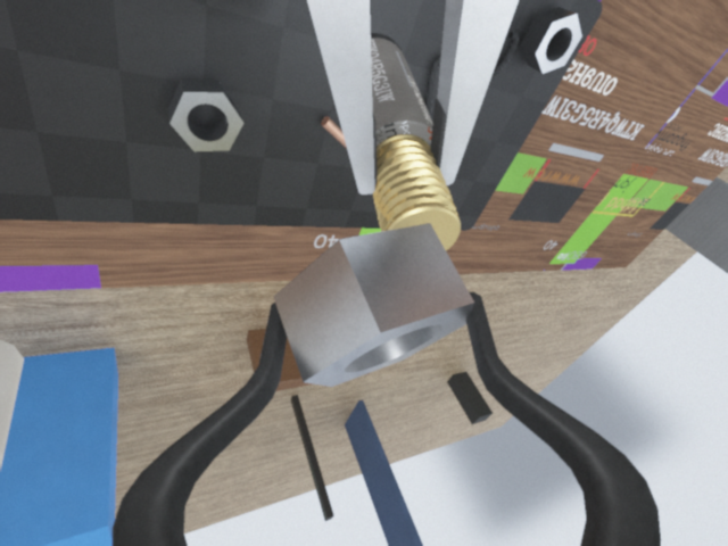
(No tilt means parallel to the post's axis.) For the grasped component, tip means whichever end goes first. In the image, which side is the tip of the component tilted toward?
Left
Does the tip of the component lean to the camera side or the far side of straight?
It leans to the camera side, by 16°.
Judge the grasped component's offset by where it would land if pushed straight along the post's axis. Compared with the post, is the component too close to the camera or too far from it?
Too close
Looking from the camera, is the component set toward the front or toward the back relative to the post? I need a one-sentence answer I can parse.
It is set toward the front.
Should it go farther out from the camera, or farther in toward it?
Farther out from the camera, 11.0 mm.
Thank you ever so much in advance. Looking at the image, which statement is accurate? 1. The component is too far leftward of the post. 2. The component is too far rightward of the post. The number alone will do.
1
